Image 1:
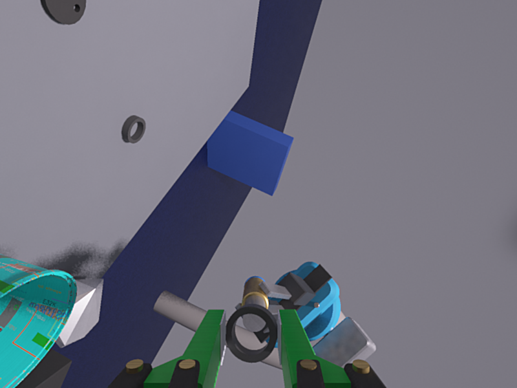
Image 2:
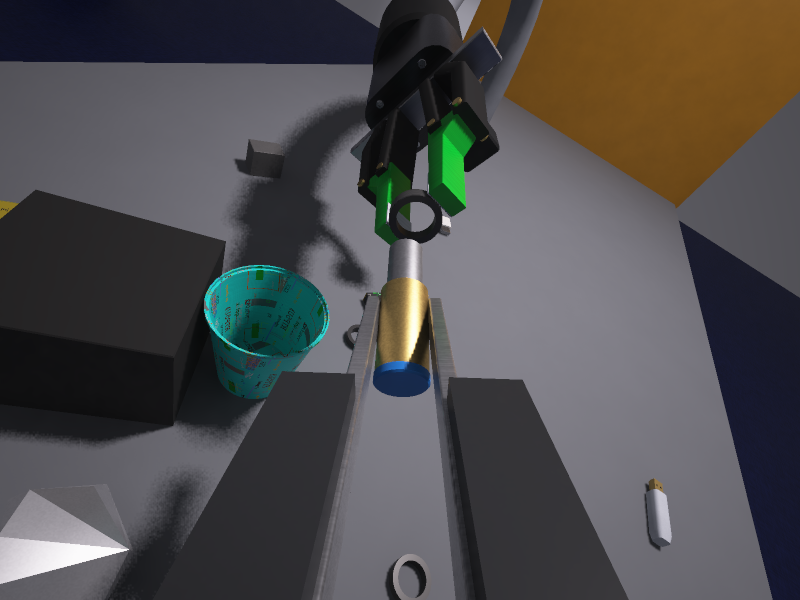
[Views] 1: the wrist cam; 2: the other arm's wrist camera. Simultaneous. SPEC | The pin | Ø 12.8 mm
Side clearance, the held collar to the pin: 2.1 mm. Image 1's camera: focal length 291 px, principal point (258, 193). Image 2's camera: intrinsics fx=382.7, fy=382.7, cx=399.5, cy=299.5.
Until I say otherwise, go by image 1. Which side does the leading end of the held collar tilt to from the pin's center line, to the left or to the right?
Right
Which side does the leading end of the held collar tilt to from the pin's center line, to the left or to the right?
Right
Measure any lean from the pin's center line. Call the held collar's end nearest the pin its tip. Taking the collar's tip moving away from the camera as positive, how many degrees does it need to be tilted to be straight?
-9°
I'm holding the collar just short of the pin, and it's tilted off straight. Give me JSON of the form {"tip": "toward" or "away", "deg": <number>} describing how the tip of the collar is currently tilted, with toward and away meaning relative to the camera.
{"tip": "away", "deg": 9}
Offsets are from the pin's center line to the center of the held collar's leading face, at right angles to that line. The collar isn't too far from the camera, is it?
No, it isn't.
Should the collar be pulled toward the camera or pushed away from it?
pushed
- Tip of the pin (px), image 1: (254, 320)
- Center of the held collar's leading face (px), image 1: (253, 330)
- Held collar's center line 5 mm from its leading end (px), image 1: (251, 333)
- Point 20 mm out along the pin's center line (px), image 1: (253, 338)
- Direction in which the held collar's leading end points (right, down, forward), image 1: [0.17, 0.16, 0.97]
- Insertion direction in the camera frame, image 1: [0.00, 0.00, 1.00]
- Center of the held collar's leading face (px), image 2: (415, 220)
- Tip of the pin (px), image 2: (405, 251)
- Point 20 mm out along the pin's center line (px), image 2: (407, 218)
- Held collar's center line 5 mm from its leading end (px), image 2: (415, 215)
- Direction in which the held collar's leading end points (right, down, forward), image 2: [-0.02, 0.60, -0.80]
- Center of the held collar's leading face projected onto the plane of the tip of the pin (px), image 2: (415, 259)
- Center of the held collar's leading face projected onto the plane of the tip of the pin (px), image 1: (253, 309)
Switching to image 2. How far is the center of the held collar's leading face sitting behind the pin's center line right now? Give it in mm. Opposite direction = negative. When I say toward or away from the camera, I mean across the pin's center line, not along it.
4
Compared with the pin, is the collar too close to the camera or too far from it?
Too far
